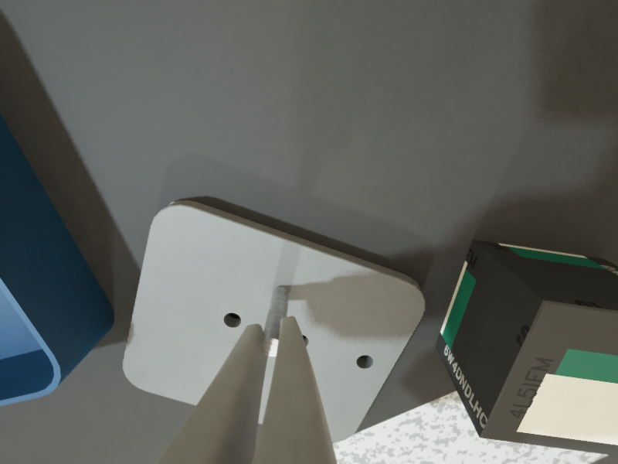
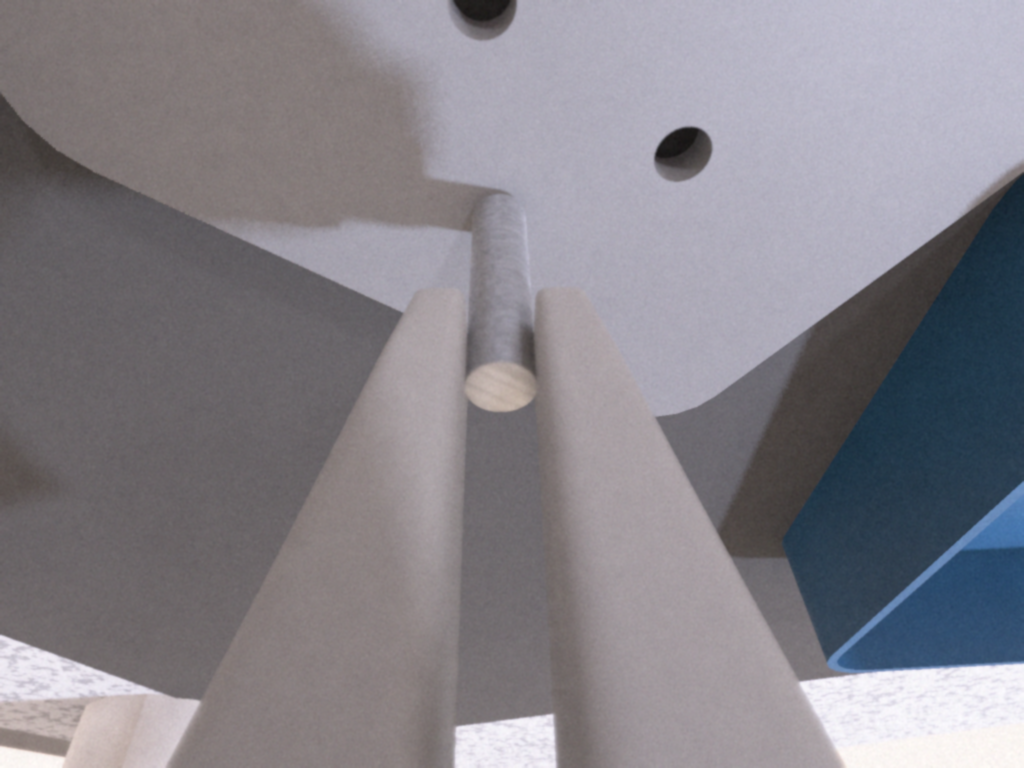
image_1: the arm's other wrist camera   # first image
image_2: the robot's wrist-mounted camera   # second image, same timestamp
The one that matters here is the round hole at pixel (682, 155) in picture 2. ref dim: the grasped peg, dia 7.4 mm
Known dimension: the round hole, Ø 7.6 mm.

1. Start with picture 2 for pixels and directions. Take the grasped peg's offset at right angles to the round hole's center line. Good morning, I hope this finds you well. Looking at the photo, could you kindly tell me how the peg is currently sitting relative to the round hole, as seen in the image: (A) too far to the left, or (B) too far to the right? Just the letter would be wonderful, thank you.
A
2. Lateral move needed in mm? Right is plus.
25.6 mm
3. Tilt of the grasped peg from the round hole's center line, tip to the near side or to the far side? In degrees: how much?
far side, 1 degree
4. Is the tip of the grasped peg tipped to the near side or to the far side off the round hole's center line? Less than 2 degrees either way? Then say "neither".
neither
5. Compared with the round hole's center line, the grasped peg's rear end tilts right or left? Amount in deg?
left, 1 degree
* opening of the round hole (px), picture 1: (232, 320)
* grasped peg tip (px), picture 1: (280, 294)
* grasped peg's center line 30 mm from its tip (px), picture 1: (272, 343)
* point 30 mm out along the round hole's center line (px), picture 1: (211, 371)
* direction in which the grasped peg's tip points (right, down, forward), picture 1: [0.00, -0.36, 0.93]
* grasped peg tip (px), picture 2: (499, 218)
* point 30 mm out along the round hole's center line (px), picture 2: (756, 302)
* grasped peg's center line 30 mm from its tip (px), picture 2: (500, 372)
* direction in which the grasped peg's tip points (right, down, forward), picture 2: [-0.02, -0.73, 0.68]
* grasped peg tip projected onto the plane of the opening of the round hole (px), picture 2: (498, 213)
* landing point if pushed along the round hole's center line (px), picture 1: (280, 293)
